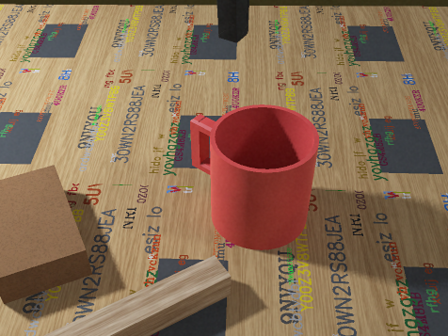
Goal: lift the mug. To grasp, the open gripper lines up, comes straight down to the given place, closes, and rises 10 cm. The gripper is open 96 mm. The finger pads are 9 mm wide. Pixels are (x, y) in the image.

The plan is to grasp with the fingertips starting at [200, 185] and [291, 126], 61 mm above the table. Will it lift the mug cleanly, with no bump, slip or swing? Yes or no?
Yes
